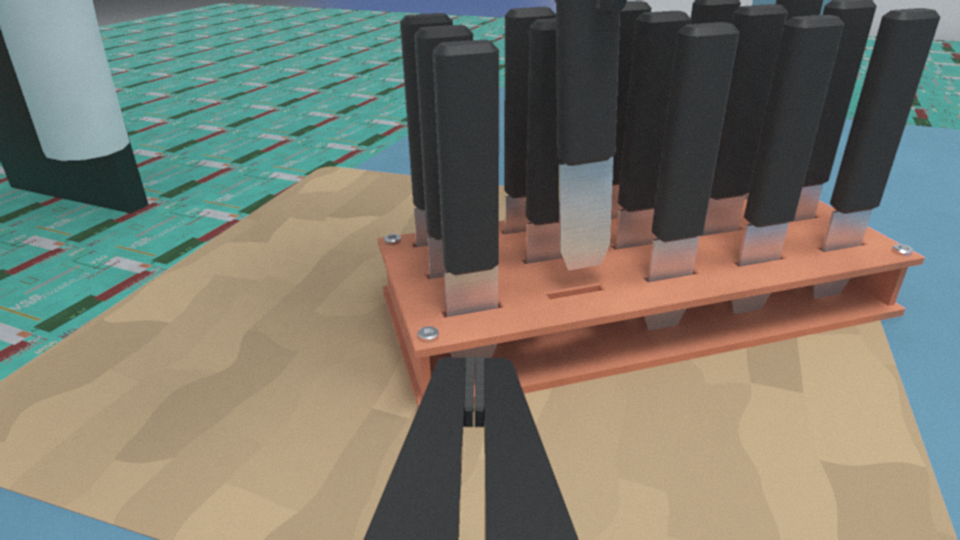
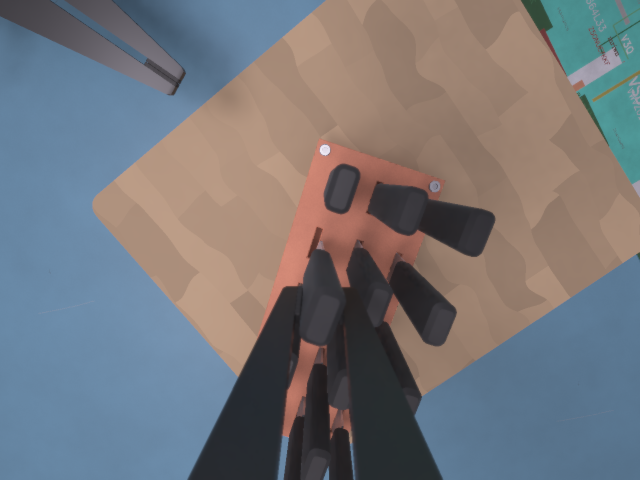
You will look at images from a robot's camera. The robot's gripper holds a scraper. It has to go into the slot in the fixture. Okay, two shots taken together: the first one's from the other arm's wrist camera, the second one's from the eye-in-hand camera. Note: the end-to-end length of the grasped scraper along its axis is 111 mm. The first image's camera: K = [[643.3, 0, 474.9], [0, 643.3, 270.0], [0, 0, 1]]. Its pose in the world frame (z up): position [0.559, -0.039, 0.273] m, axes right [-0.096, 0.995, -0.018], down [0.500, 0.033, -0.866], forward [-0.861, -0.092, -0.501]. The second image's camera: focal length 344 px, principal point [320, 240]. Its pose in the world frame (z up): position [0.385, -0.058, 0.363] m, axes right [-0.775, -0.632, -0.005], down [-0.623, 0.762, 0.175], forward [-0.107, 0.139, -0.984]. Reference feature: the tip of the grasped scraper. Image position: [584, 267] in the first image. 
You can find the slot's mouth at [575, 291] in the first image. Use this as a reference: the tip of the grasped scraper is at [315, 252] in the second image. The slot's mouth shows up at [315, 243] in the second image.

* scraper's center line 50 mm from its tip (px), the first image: [586, 128]
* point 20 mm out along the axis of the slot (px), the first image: [578, 241]
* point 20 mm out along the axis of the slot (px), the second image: [314, 250]
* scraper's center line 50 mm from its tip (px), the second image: [317, 271]
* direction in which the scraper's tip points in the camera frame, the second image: [-0.03, -0.13, 0.99]
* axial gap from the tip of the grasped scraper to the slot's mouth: 8.2 mm
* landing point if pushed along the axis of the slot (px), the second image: [315, 250]
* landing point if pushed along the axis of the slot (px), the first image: [583, 286]
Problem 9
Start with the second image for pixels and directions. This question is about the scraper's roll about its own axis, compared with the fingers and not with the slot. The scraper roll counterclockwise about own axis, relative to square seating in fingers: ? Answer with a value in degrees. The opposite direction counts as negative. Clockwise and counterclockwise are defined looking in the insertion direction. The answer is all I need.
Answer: -20
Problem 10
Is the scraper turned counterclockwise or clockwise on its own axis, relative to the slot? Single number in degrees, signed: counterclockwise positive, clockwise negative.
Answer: -3
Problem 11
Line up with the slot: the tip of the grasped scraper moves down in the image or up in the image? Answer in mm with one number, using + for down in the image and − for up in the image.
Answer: -4.2
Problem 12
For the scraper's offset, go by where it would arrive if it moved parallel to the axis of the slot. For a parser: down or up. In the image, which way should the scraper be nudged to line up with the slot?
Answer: up
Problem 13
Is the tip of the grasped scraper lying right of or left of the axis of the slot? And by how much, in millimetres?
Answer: right, 0.5 mm
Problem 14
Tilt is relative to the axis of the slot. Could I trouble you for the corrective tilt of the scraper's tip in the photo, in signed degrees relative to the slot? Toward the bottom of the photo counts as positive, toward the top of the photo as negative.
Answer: -2°
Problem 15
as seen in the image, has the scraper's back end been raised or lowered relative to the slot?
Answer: it's been raised.
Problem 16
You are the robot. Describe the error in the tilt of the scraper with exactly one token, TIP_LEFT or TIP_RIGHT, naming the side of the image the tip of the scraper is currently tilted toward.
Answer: TIP_LEFT
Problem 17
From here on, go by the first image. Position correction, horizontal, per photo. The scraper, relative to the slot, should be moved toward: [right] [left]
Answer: Left
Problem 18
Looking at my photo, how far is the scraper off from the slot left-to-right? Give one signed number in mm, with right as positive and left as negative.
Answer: +2.7 mm
